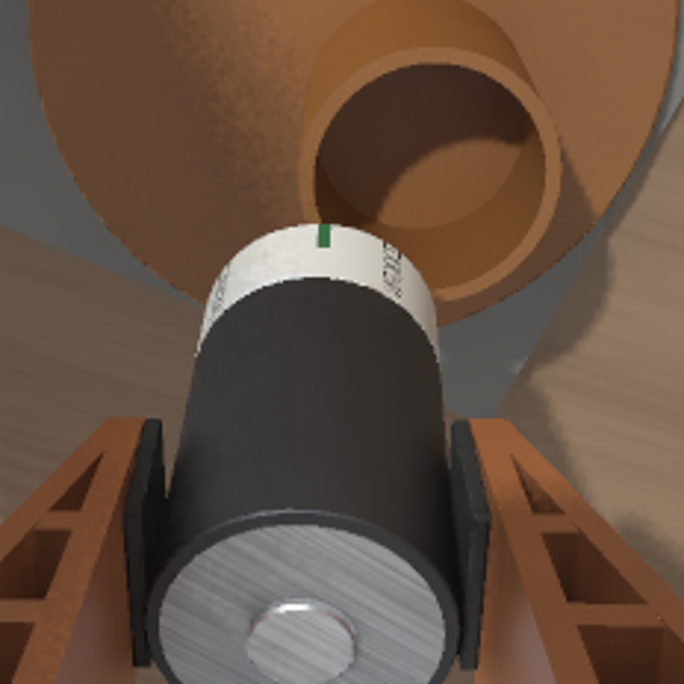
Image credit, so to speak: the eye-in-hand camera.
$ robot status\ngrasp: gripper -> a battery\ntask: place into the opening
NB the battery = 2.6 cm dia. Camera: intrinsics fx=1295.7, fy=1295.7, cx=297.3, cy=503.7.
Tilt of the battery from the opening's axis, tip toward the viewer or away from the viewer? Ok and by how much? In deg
Toward, 5 degrees
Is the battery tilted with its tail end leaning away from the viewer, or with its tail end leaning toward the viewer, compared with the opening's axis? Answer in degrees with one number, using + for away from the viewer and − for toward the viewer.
5
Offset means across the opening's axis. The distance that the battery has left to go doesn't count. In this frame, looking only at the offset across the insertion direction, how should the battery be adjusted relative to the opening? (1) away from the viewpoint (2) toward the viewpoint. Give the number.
2
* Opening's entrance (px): (429, 181)
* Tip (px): (320, 329)
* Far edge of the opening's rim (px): (433, 289)
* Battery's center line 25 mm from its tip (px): (312, 459)
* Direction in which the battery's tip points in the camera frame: [0.05, -0.61, 0.79]
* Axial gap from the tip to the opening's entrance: 20.7 mm
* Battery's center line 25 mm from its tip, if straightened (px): (317, 438)
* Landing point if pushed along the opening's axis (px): (322, 260)
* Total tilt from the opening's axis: 6 degrees
